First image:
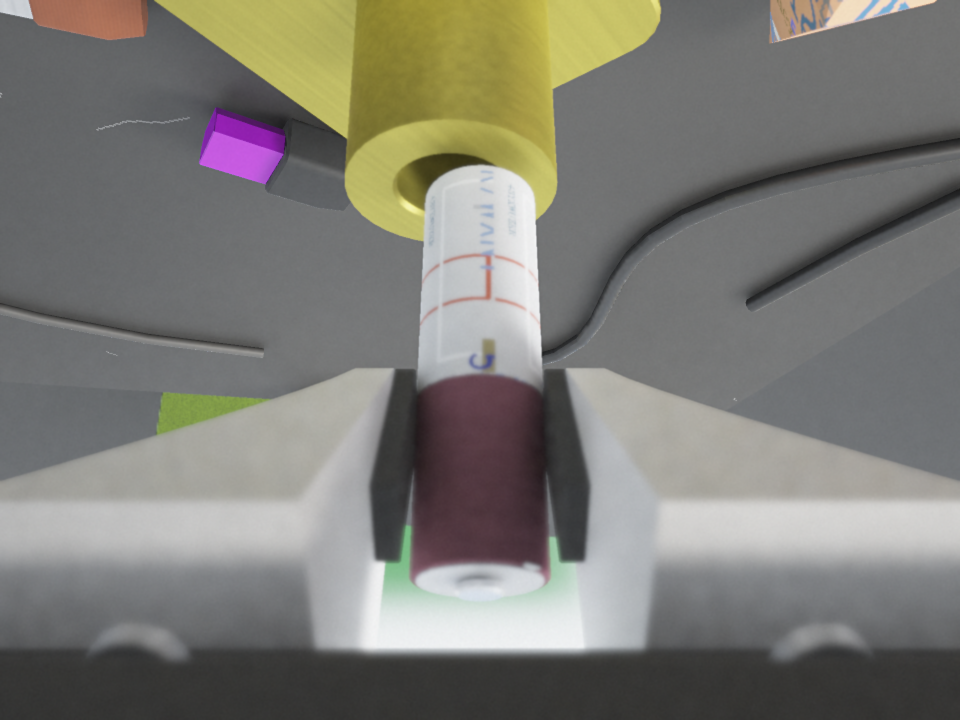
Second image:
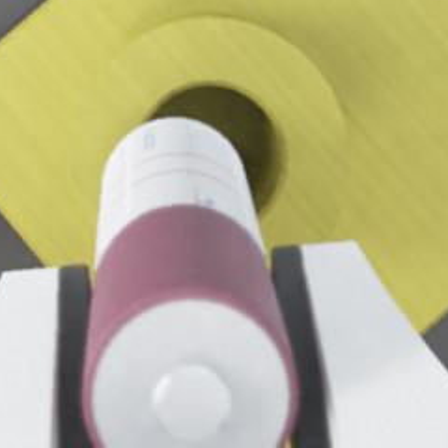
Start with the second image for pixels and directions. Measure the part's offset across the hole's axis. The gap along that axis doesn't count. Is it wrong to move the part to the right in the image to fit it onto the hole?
No
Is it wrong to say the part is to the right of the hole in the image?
Yes
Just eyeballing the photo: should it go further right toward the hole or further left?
It should go further right.
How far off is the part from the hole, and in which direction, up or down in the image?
2.5 mm down
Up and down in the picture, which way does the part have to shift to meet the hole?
Up
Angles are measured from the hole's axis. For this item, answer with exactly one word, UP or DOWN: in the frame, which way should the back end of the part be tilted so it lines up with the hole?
UP
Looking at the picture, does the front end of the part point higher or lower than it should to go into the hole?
higher
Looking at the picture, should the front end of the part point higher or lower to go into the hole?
lower
